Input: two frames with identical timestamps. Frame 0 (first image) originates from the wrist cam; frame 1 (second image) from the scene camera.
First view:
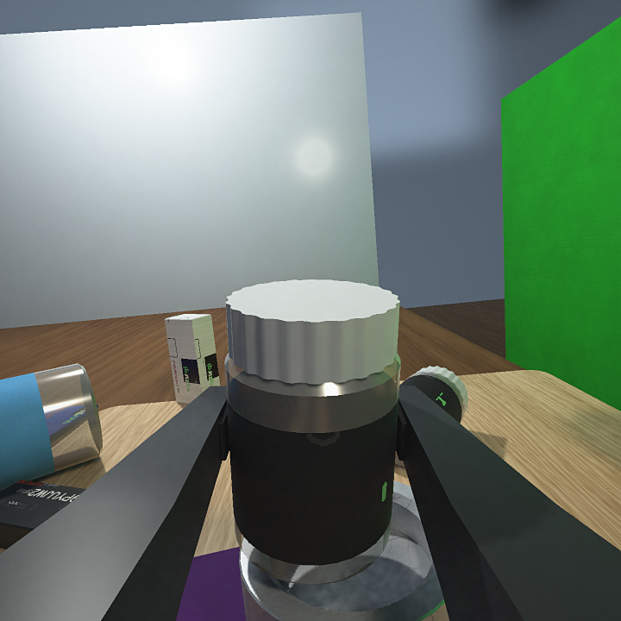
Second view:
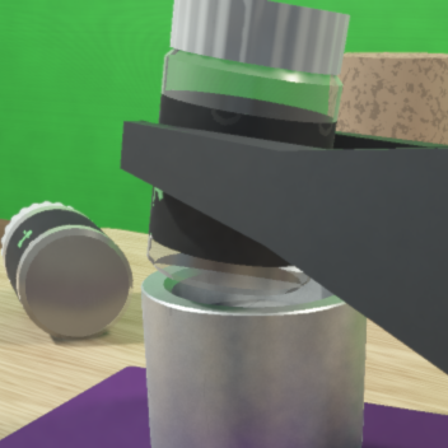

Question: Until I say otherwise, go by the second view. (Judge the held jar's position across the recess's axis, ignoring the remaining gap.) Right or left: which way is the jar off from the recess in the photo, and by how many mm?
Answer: Left, 6 mm
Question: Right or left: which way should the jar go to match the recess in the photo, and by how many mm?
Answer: Right, 6 mm
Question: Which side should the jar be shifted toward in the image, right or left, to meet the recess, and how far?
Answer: Right, 6 mm
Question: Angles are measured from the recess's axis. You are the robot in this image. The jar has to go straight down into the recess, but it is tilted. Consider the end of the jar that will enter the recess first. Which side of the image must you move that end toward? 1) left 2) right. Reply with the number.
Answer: 2
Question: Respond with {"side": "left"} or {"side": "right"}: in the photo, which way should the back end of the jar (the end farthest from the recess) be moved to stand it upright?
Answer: {"side": "left"}
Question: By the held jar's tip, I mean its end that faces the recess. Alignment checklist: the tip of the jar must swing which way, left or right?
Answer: right
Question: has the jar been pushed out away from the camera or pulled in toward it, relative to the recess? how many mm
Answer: pulled in toward the camera, 7 mm
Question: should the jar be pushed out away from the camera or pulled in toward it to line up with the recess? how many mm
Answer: pushed out away from the camera, 7 mm
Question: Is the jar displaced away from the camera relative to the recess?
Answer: No
